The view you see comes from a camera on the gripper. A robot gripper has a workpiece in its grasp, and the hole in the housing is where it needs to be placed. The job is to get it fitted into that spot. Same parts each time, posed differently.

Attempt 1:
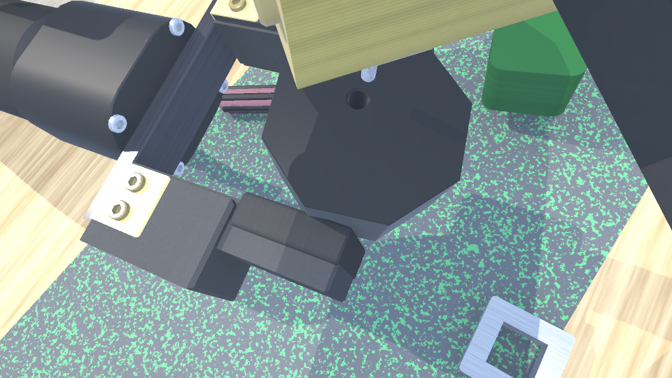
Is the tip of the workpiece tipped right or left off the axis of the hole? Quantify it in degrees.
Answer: 0 degrees
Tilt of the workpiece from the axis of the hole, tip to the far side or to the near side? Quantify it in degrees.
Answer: 0 degrees
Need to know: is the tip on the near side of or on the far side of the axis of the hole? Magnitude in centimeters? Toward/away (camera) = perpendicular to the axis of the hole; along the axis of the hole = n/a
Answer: 0.26 cm to the far side
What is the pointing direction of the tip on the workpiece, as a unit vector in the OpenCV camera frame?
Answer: [0.00, 0.23, 0.97]

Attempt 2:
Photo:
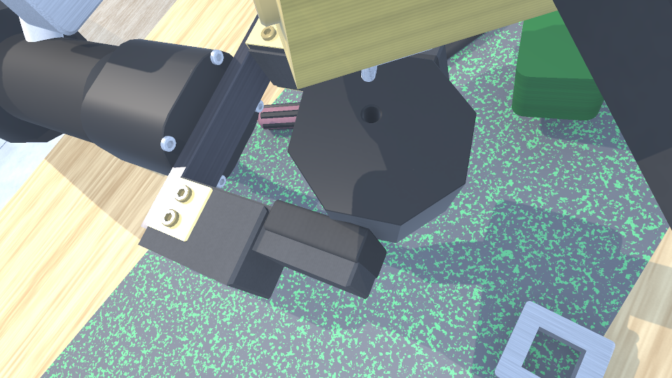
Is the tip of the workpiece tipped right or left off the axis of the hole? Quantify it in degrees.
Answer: 6 degrees left
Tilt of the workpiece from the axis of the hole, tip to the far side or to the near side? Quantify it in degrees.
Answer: 2 degrees to the far side
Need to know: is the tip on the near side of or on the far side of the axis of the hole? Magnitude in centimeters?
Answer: 0.06 cm to the far side
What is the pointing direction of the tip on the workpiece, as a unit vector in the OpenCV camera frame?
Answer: [0.00, 0.23, 0.97]

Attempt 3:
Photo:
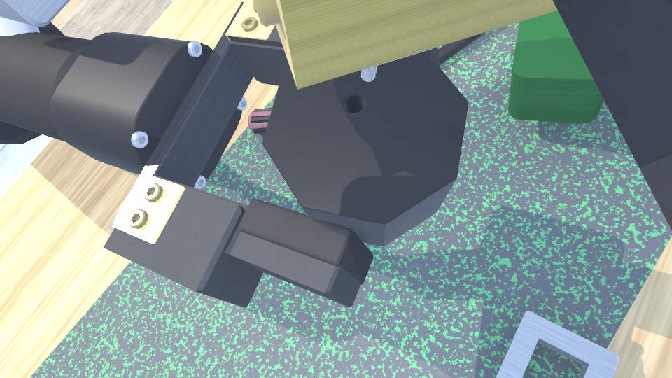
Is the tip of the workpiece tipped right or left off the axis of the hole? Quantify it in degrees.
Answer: 6 degrees left
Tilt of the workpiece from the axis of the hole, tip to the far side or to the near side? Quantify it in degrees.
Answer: 4 degrees to the far side
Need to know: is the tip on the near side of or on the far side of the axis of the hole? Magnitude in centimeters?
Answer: 0.15 cm to the far side
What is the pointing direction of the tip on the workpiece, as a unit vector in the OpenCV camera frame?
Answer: [0.00, 0.23, 0.97]

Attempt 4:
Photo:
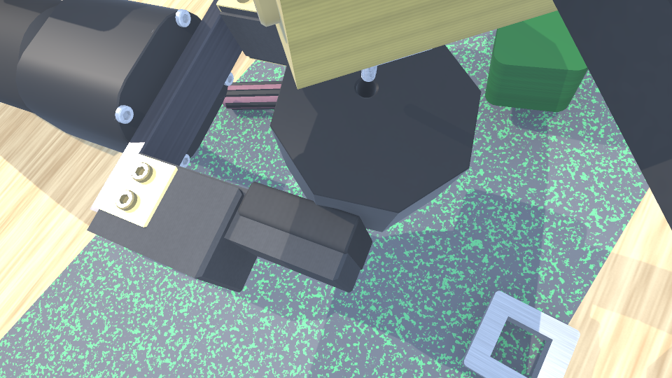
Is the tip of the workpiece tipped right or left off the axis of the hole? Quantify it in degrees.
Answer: 0 degrees
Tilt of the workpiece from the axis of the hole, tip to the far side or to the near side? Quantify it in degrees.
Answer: 0 degrees
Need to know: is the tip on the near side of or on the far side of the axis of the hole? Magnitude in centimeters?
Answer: 0.00 cm
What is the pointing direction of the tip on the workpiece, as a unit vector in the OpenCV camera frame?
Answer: [0.00, 0.23, 0.97]

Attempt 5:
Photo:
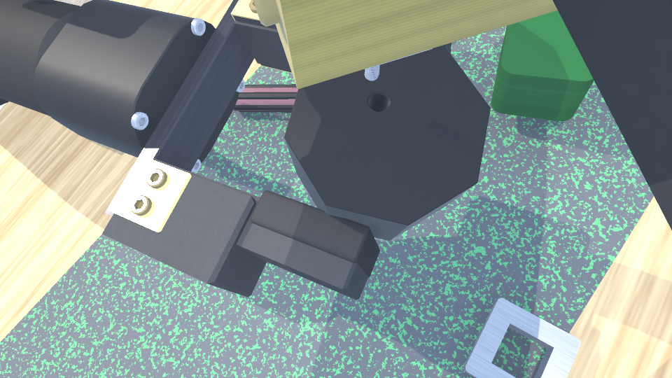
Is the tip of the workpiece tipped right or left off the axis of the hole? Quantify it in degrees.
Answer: 2 degrees right
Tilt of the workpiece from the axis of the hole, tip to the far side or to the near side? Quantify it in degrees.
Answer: 2 degrees to the far side
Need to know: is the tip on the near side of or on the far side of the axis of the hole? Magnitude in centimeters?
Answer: 0.18 cm to the far side
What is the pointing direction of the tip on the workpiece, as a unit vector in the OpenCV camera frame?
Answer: [0.05, 0.21, 0.98]

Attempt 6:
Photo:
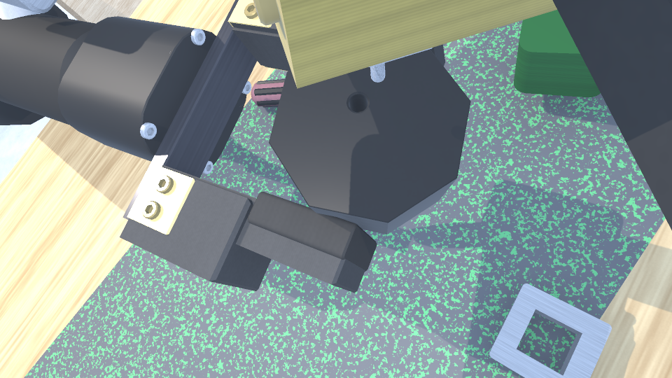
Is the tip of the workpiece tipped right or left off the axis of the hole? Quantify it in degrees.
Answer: 1 degree right
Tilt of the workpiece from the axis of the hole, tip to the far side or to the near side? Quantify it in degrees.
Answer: 2 degrees to the near side
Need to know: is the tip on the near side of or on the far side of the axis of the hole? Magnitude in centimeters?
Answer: 0.12 cm to the far side
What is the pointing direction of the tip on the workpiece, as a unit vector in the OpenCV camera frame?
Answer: [0.13, 0.23, 0.97]

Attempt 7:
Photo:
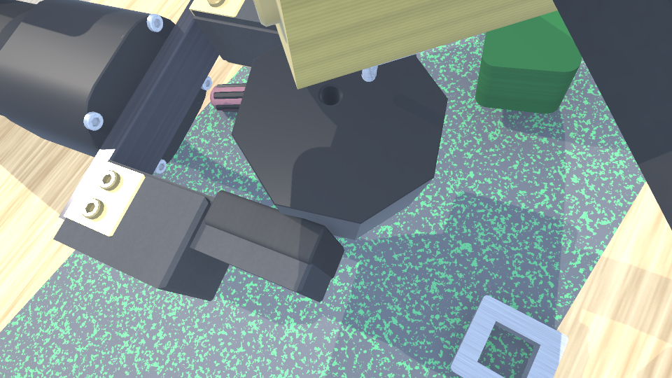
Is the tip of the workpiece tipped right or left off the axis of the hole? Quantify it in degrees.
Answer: 0 degrees
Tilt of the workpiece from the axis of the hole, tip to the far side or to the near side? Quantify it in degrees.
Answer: 0 degrees
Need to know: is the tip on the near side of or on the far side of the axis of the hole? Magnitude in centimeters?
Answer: 0.29 cm to the far side
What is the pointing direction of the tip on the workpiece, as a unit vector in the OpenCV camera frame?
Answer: [0.01, 0.22, 0.97]

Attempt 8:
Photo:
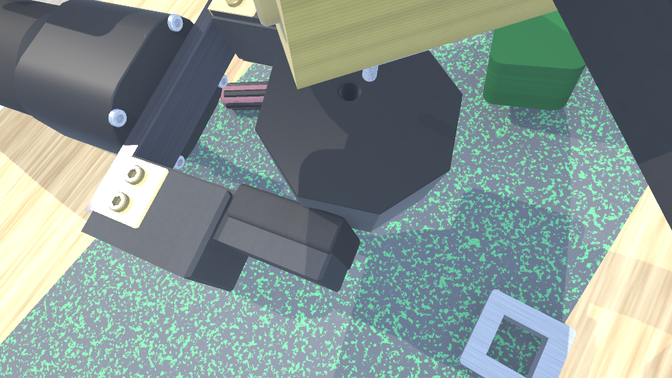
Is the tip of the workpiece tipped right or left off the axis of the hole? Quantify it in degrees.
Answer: 0 degrees
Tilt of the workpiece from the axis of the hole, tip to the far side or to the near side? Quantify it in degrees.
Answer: 0 degrees
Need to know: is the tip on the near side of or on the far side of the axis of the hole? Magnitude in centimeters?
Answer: 0.05 cm to the far side
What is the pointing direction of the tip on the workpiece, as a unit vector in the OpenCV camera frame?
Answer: [0.02, 0.22, 0.98]
